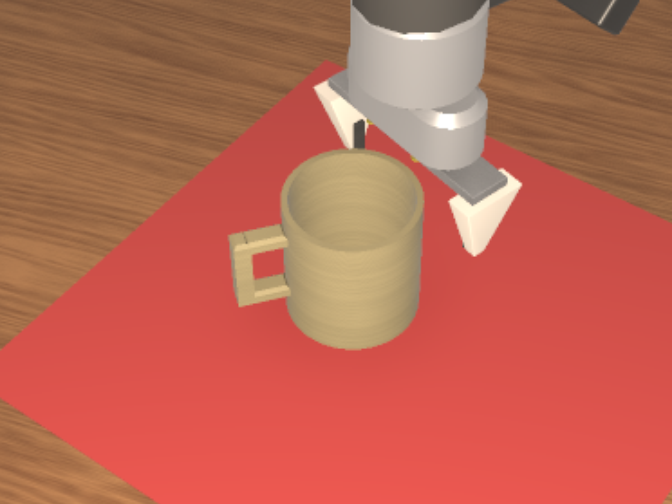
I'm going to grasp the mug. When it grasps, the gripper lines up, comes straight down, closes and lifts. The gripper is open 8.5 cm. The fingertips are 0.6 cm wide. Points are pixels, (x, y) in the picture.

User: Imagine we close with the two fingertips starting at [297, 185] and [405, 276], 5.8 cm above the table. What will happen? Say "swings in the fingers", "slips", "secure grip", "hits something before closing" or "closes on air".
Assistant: secure grip
